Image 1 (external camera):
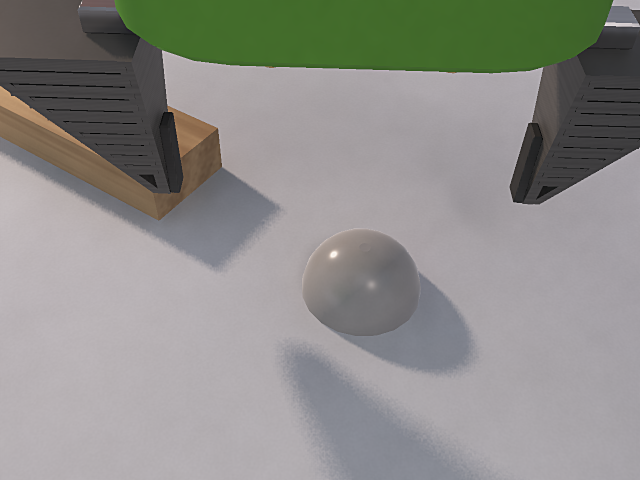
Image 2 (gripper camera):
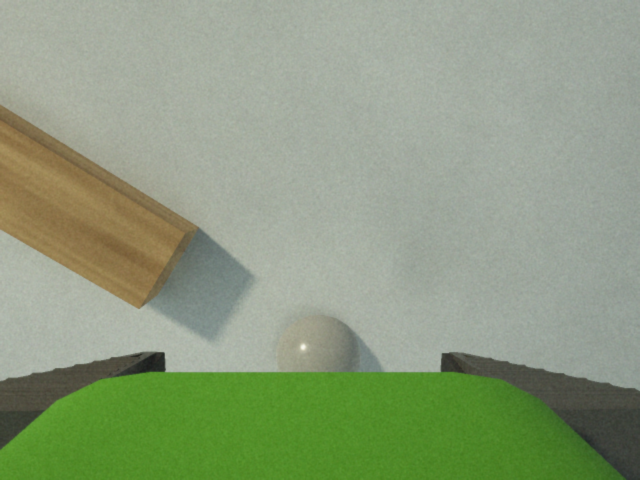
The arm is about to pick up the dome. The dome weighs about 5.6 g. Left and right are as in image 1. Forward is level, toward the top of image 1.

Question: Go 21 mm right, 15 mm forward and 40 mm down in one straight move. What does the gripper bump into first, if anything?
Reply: The table
